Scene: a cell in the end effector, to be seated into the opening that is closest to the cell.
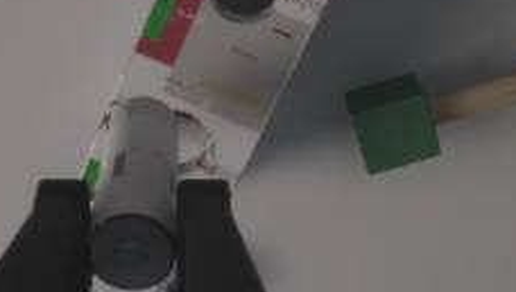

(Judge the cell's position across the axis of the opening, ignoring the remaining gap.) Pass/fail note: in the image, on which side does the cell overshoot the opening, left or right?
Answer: Left

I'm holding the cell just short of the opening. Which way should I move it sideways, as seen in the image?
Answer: Right.

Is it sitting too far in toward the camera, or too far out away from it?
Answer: Too far in toward the camera

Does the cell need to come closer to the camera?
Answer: No.

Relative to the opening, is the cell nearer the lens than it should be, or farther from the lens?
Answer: Nearer

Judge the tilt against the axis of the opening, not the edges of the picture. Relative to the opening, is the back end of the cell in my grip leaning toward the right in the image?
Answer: Yes

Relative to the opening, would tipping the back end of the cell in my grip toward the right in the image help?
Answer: No

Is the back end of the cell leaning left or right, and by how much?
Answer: Right, 4°
